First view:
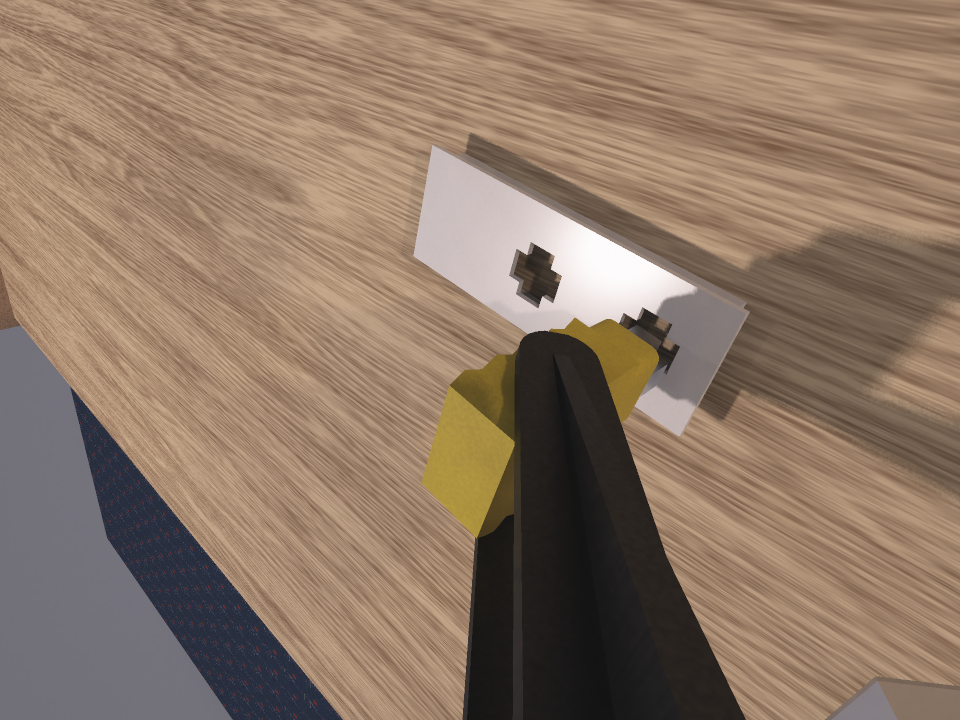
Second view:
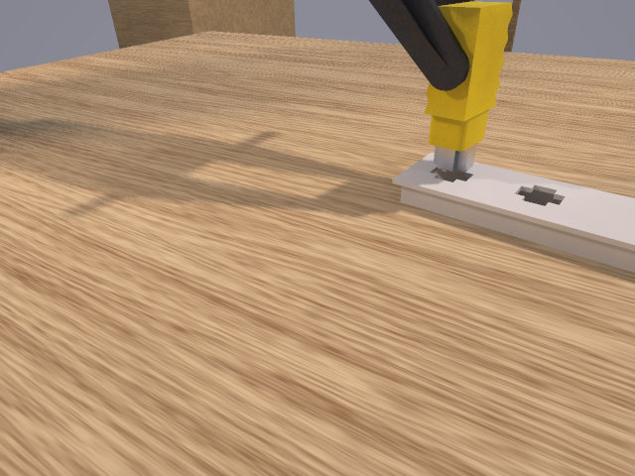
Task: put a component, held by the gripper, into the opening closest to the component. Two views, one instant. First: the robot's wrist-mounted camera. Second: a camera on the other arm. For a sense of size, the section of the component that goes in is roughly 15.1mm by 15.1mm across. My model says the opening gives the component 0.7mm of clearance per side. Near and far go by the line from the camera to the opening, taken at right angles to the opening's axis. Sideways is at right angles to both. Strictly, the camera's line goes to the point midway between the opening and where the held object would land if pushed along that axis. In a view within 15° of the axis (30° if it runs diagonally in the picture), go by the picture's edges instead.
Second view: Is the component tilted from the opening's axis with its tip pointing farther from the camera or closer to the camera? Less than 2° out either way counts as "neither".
neither
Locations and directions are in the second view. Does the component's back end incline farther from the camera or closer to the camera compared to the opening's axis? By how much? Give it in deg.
Farther, 1°
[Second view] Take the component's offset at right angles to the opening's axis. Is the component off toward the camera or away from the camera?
away from the camera
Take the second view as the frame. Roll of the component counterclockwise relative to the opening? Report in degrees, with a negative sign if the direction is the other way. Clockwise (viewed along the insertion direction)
-3
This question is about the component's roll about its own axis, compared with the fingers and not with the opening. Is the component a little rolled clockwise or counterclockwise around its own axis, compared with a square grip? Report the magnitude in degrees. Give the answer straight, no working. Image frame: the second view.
Clockwise, 3°
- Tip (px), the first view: (638, 356)
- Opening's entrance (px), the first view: (644, 343)
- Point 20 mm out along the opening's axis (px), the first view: (600, 368)
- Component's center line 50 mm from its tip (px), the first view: (507, 437)
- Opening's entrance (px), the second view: (451, 173)
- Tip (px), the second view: (453, 165)
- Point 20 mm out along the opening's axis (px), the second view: (457, 128)
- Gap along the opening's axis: 2.8 mm
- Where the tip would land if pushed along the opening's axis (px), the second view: (452, 171)
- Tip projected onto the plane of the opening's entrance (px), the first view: (643, 352)
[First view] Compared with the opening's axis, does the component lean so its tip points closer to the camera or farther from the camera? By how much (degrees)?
Closer, 1°
